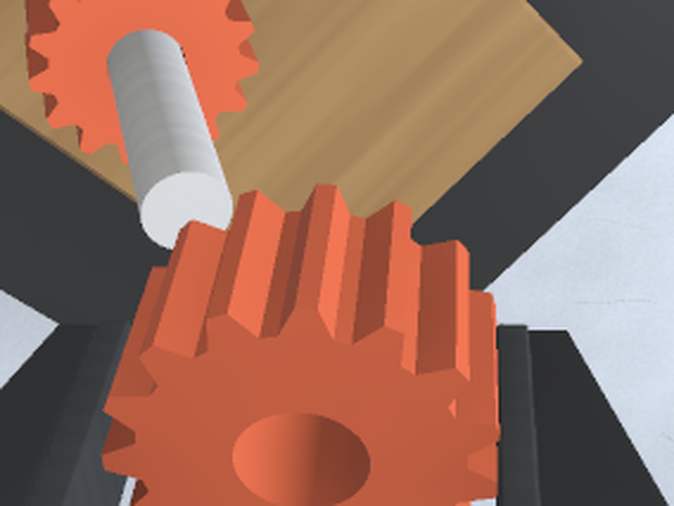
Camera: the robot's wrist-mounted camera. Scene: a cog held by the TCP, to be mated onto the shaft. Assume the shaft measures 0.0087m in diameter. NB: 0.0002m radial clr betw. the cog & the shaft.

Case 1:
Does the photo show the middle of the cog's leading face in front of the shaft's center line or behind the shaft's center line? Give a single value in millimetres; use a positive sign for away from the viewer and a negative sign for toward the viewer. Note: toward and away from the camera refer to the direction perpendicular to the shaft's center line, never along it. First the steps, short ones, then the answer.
Leading end at [321, 329], shaft at [187, 211]
Gap along the axis ≈ 28.8 mm
Pushed straight on, it lands at [250, 148]
Its miss has a component of 40.8 px toward the viewer
Scale that way ≈ 8.99 px/mm
Offset = 40.8 / 8.99 = 4.5 mm
Answer: -4.5

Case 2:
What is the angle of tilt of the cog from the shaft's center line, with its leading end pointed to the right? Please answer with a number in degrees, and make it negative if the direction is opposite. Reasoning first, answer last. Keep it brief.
Leading end at [321, 329]
10 mm back along its center line: [306, 426]
If it were straight, that would be at [355, 416]
The difference has a component of 48.8 px to the left
At about 14.72 px/mm, that's 48.8 / 14.72 = 3.3 mm
Its back end leans asin(3.3 / 10) = 19° that way, so its leading end points to the right
Answer: 19
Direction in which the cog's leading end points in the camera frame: [0.02, -0.55, 0.83]
